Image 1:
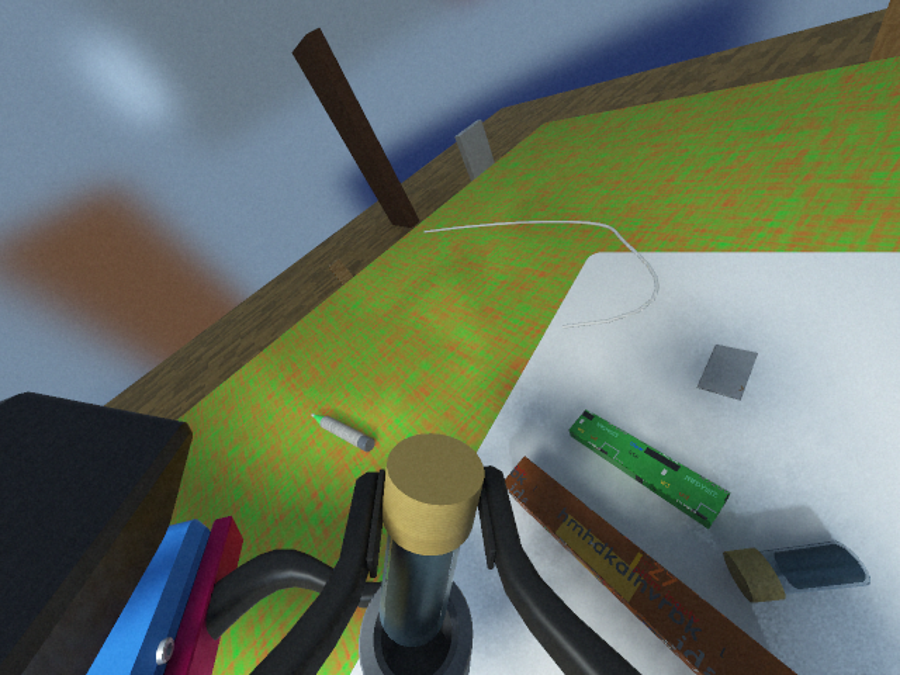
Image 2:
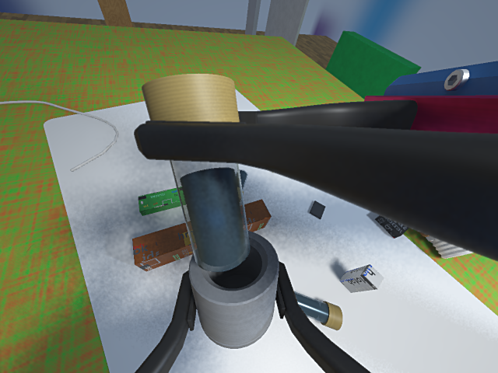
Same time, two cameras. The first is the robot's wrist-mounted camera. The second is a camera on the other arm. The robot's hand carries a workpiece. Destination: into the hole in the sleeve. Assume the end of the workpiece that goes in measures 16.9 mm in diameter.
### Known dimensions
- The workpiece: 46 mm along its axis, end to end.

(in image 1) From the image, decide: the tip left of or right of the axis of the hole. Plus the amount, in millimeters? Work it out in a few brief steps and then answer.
Tip at [412, 608], hole at [416, 628]
Gap along the axis ≈ 3.0 mm
Pushed straight in, it lands at [413, 613]
Its miss has a component of 2.4 px left
Scale that way ≈ 4.0 px/mm
Offset = 2.4 / 4.0 = 0.6 mm
Answer: left, 0.6 mm
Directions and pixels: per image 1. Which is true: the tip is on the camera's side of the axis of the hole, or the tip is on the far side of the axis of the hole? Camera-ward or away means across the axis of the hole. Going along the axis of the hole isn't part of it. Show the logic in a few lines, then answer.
Image 1: tip at [412, 608], hole at [416, 628]
Image 2: tip at [223, 253], hole at [234, 258]
Let g be the gap along the axis, d the offset away from image 1's camera, and s the offset to the right in image 1
s ≈ -0.6 mm
In image 1 it looks 4.1 mm out along the axis: 0.33 g + 0.94 d + 0.01 s = 4.1
In image 2 it looks 1.8 mm out along the axis: 0.65 g + 0.08 d + 0.75 s = 1.8
Solving: g = 3.1 mm, d = 3.3 mm
Answer: far side
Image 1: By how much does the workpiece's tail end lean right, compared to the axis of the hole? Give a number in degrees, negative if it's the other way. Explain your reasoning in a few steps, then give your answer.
Tip at [412, 608]
30 mm back along its center line: [426, 522]
If it were straight, that would be at [406, 541]
The difference has a component of 22.2 px right
At about 4.65 px/mm, that's 22.2 / 4.65 = 4.8 mm
Its tail end leans asin(4.8 / 30) = 9° that way, so its tip points left
Answer: 9
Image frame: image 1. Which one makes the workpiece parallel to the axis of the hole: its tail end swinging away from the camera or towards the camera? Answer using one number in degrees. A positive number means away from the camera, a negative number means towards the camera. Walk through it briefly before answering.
If it were straight, the workpiece would be seen about 22° from end-on
It's seen about 30° from end-on
Its tail end leans 30 - 22 = 8° away from the camera, so its tip points towards the camera
Answer: -8
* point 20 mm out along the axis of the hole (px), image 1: [413, 588]
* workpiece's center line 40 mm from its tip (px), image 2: [196, 117]
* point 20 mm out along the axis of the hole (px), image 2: [231, 206]
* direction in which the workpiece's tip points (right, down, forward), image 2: [0.12, 0.94, 0.31]
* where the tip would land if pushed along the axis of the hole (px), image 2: [224, 259]
